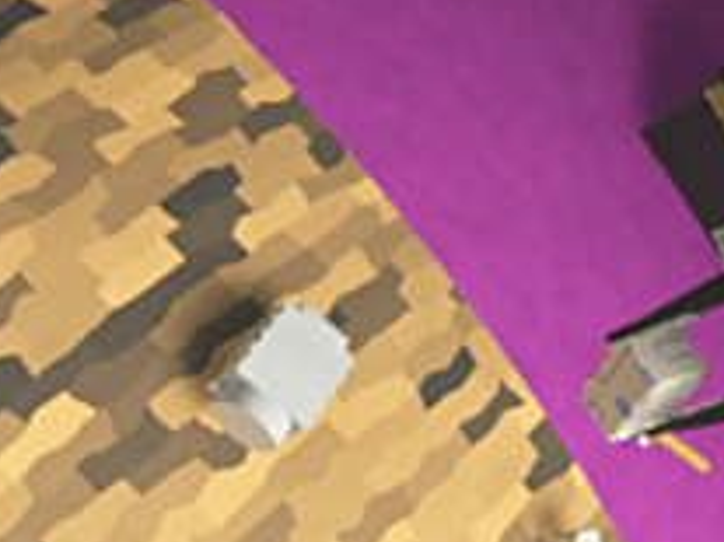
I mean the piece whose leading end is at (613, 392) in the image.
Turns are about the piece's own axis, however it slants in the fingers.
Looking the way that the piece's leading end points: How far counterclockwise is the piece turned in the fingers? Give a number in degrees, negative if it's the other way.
-19
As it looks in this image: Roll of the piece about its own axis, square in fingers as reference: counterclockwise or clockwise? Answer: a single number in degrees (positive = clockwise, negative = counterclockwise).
-19
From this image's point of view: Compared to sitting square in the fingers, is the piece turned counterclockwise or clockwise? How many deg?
19° counterclockwise
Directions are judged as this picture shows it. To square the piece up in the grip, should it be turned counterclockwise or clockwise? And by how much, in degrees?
19° clockwise
